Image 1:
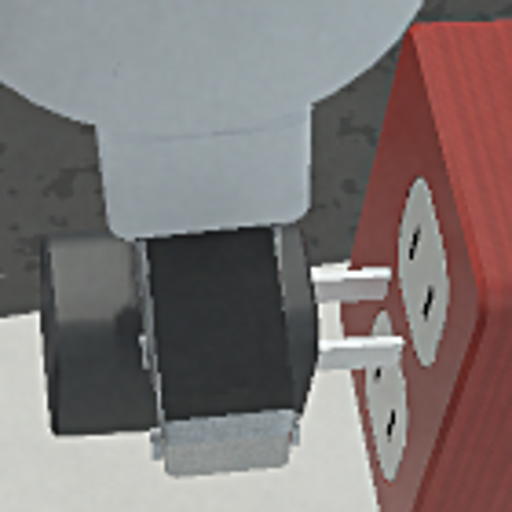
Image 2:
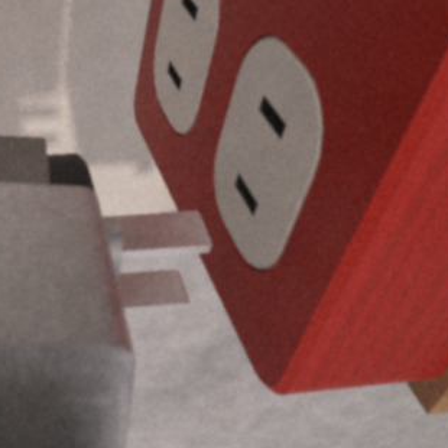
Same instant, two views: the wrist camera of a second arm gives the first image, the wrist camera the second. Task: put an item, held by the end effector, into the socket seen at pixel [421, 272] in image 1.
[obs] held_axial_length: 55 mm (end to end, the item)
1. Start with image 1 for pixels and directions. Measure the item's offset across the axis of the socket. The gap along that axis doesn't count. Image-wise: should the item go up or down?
Up
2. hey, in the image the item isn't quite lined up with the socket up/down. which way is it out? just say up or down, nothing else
down
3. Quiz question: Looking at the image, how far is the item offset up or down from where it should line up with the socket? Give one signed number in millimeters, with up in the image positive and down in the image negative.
-7 mm
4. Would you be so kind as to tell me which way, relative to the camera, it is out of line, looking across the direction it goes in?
Toward the camera
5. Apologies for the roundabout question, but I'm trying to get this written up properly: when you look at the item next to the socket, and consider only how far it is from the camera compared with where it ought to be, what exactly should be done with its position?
Move it farther from the camera
